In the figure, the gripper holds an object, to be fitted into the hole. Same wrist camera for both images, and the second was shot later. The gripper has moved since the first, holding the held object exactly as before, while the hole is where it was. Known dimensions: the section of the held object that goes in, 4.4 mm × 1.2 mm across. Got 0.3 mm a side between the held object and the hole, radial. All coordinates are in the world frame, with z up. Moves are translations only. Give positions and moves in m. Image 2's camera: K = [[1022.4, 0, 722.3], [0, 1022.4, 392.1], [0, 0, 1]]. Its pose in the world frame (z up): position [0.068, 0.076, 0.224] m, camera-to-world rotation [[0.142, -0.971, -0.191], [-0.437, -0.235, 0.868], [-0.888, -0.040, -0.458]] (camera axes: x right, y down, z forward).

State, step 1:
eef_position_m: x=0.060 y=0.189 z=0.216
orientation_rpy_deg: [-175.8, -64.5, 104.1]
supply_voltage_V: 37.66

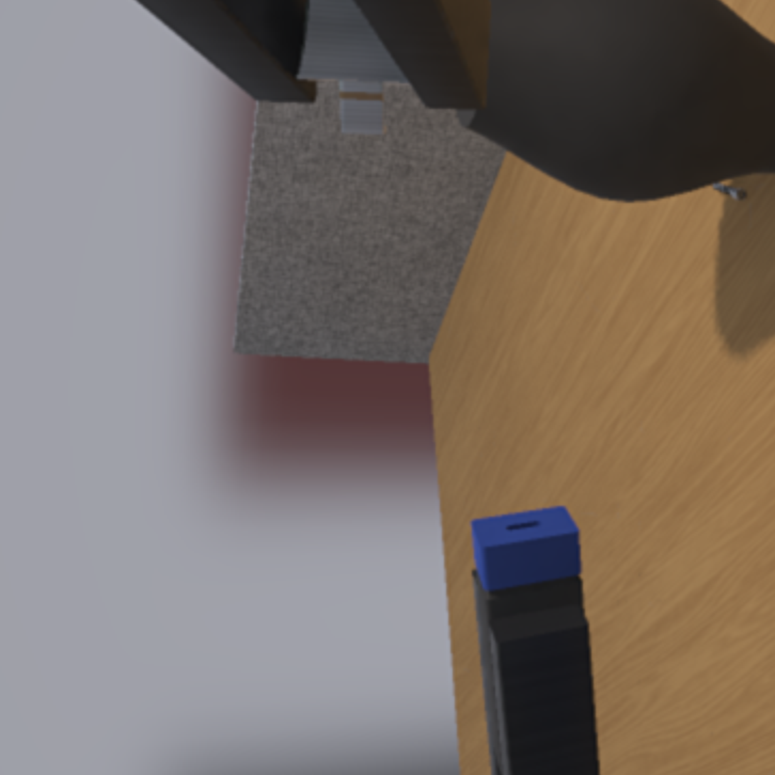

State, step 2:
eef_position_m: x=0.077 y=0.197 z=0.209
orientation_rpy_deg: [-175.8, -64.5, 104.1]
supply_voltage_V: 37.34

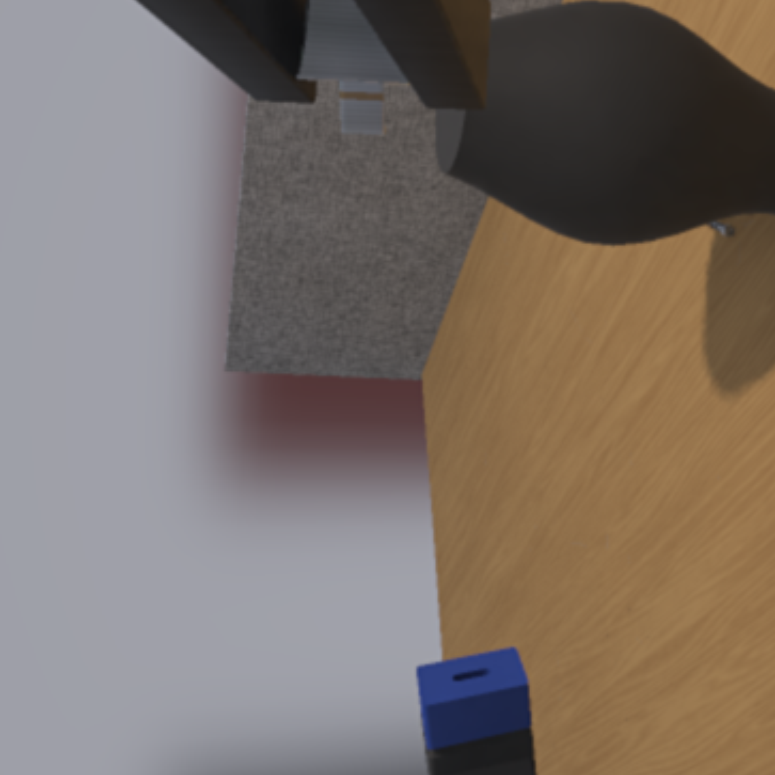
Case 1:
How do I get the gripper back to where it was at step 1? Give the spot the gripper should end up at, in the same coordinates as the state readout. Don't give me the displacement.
x=0.060 y=0.189 z=0.216

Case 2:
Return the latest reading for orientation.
[-175.8, -64.5, 104.1]

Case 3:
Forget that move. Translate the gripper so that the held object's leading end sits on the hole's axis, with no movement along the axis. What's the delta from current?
x=0.001 y=0.005 z=-0.006
